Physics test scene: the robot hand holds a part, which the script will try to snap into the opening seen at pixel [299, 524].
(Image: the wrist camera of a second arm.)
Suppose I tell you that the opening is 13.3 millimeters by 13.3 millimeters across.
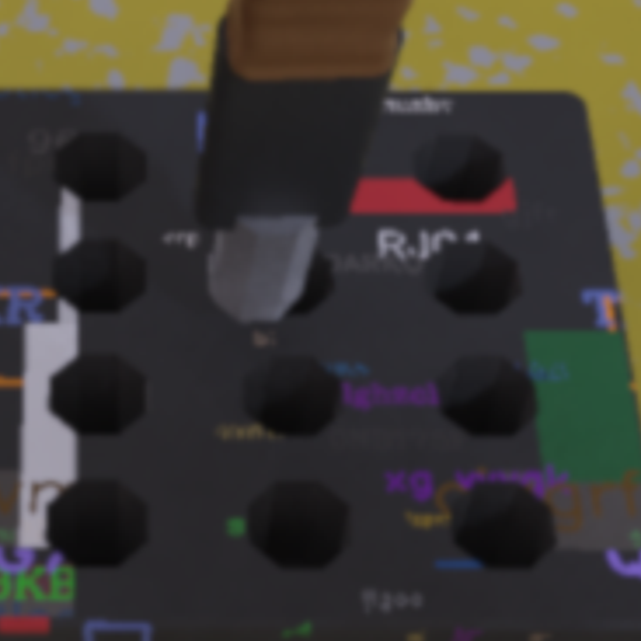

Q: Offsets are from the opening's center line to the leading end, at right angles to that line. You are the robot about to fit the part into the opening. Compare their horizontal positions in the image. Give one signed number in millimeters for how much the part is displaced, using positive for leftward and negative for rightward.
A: +10.5 mm
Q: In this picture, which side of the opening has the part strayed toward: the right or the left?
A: It has strayed toward the left.
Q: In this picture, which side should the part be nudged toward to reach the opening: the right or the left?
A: It should be nudged toward the right.
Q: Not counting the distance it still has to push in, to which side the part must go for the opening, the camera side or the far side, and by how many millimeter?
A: To the camera side, 30.6 mm.
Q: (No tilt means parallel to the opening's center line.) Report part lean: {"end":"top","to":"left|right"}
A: {"end":"top","to":"right"}
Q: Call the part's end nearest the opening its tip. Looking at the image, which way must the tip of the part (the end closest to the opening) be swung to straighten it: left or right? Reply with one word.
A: right
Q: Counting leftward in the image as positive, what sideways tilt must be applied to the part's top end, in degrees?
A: 3.3°
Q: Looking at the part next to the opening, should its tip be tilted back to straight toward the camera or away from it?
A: Its tip should be tilted back toward the camera.
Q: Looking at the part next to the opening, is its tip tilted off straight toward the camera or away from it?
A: Its tip is tilted off away from the camera.
